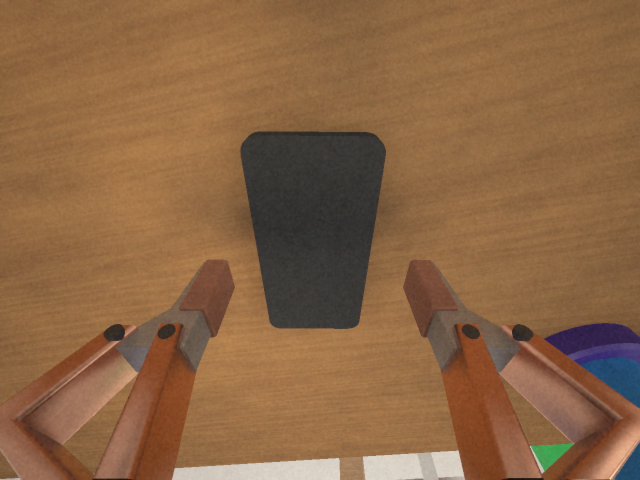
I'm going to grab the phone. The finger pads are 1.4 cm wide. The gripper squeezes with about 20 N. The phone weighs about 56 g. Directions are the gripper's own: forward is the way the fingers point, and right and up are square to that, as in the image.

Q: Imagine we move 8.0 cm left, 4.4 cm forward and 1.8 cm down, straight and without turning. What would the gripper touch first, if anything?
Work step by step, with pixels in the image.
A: Path of the gripper's tip: (319, 274) to (187, 246)
Height above the table: 4.4 cm to 0.0 cm
After 7.6 cm, a finger hits the phone at (269, 239).
Answer: The phone
